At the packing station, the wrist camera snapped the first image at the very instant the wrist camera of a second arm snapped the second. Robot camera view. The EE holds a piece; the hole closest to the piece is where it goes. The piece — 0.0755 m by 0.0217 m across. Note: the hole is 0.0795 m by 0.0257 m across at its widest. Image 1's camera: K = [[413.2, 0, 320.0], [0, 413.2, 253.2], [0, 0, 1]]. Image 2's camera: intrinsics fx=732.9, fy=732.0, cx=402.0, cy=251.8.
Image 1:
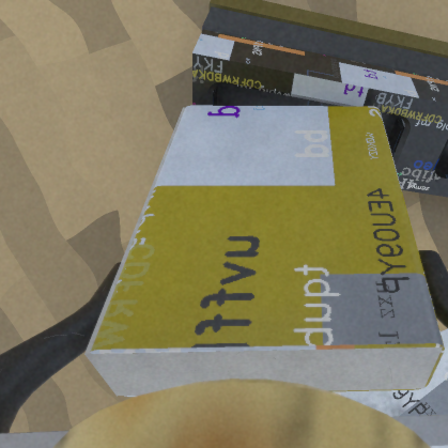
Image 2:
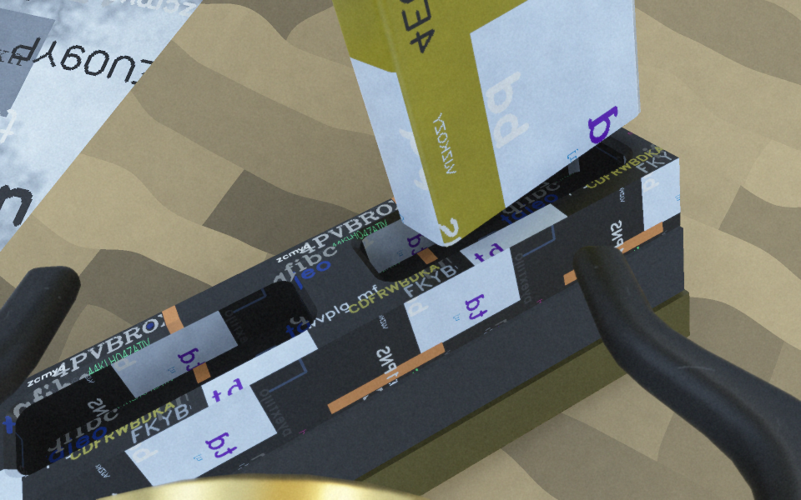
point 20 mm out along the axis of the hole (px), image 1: (309, 159)
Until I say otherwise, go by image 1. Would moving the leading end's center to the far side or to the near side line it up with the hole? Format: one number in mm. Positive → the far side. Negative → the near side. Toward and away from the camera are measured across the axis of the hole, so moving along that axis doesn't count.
4
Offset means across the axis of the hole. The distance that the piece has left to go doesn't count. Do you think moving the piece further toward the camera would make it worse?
Yes
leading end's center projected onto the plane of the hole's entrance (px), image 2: (526, 183)
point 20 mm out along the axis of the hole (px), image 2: (478, 137)
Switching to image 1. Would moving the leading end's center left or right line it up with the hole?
right
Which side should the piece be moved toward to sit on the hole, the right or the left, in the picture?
right
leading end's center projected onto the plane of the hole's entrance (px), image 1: (284, 123)
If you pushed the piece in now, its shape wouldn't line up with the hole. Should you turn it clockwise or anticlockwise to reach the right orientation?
Turn it clockwise.
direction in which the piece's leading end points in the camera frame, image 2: [0.25, 0.75, 0.61]
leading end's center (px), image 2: (523, 165)
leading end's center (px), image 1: (284, 131)
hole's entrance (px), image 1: (308, 131)
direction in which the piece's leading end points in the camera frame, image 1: [-0.03, -0.73, 0.69]
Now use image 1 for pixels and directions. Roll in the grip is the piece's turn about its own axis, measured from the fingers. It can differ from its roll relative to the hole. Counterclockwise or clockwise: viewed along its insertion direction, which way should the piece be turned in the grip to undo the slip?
It should be turned counterclockwise in the grip.
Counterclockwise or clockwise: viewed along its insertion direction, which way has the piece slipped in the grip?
It has slipped clockwise in the grip.
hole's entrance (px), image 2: (491, 196)
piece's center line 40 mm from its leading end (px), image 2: (499, 32)
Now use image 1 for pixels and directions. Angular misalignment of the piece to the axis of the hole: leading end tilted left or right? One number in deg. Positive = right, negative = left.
0
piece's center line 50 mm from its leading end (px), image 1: (279, 213)
